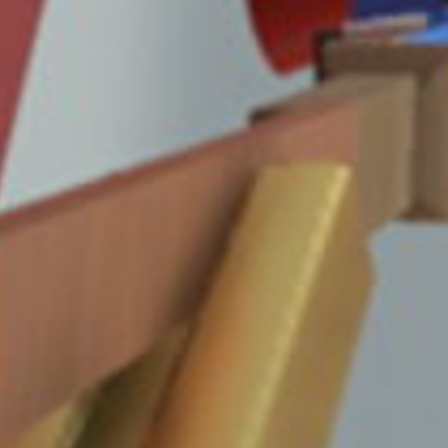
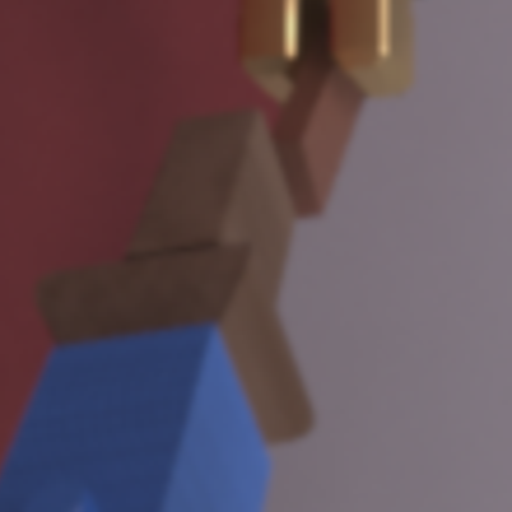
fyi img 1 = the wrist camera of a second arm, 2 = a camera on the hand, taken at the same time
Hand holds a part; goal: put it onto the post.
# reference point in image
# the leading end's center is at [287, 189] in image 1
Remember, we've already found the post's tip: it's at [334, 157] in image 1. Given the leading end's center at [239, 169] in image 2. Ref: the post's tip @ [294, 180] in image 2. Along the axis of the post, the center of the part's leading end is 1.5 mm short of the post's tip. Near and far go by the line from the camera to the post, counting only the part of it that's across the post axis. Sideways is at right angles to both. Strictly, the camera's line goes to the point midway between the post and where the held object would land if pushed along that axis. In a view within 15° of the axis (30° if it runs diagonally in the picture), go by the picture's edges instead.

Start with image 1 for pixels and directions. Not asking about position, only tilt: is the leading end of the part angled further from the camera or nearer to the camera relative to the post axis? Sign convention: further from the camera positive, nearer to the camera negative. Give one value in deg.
5
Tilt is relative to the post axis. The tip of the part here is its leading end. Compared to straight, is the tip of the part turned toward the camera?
No
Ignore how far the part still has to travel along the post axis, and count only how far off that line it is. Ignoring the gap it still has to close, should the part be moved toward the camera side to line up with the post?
Yes
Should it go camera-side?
Yes.
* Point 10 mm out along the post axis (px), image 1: [367, 140]
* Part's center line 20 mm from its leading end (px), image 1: [369, 144]
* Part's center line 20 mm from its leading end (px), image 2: [200, 297]
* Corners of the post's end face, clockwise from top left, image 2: [265, 143], [301, 140], [322, 216], [287, 219]
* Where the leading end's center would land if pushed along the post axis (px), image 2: [243, 161]
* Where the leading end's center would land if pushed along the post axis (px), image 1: [280, 192]
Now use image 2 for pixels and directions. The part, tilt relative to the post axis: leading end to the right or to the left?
Left
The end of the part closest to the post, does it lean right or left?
It leans left.
